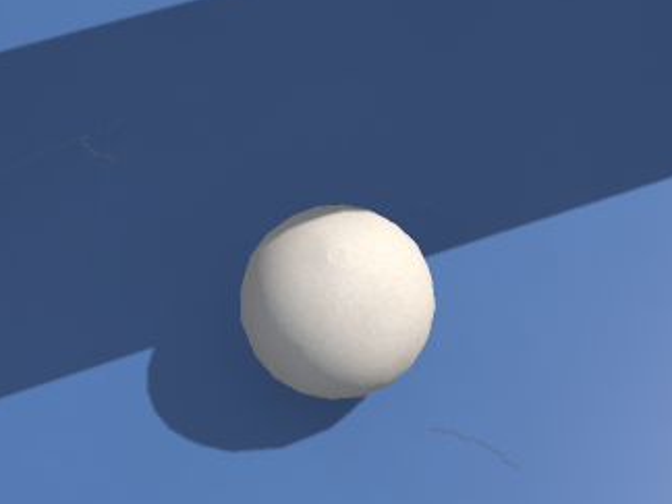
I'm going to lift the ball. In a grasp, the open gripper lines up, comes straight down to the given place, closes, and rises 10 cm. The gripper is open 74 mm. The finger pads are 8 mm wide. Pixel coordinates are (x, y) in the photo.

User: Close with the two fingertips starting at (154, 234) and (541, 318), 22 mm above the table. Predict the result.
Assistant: It's held firmly, and lifts cleanly.
